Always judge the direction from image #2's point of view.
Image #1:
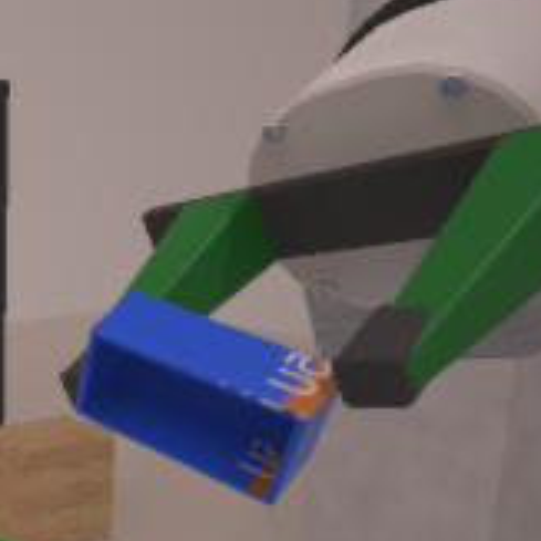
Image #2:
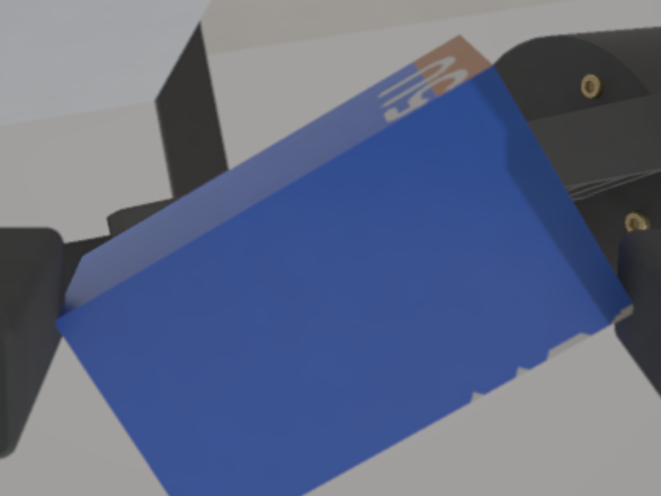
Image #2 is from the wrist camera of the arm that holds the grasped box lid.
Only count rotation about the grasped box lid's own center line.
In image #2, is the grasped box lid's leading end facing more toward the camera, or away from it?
away
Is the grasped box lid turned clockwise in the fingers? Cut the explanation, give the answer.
no
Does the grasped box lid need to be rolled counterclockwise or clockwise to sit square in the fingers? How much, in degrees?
clockwise, 31°
